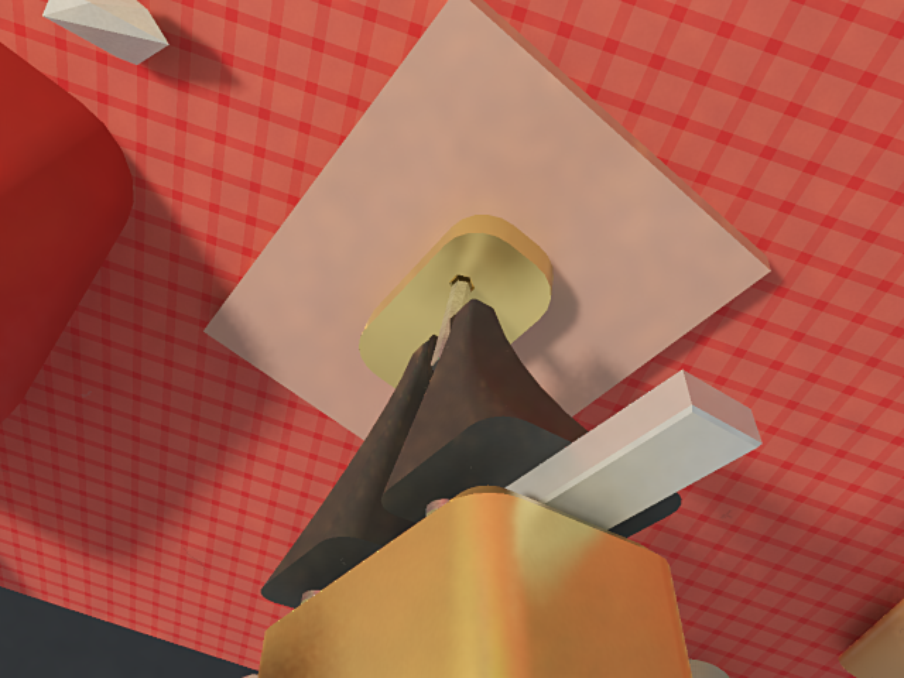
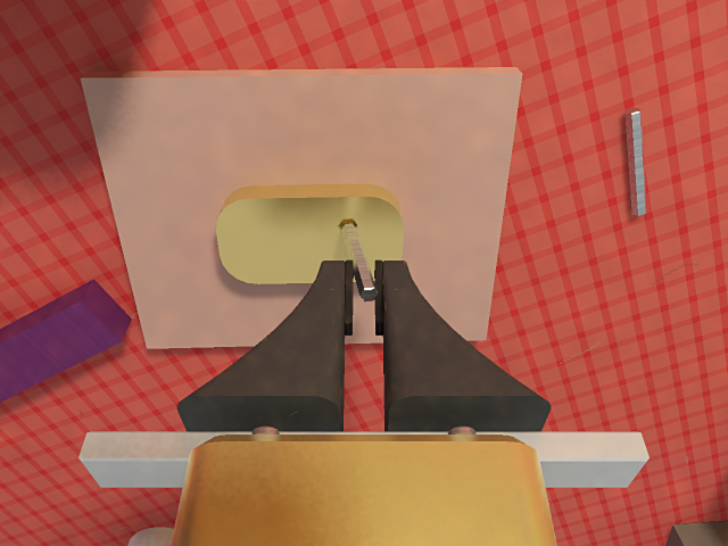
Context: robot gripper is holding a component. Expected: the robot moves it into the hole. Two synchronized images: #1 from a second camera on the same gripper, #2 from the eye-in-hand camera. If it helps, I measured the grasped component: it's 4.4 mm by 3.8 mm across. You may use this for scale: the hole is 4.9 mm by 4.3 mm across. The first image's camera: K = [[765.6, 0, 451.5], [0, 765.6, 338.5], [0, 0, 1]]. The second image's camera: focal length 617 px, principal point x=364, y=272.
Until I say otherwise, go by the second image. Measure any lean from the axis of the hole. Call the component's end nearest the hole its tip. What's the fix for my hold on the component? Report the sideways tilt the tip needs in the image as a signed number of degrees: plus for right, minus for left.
7.1°
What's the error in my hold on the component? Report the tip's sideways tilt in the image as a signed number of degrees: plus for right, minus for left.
-7.1°
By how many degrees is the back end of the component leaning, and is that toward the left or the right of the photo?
7.1°, toward the right.
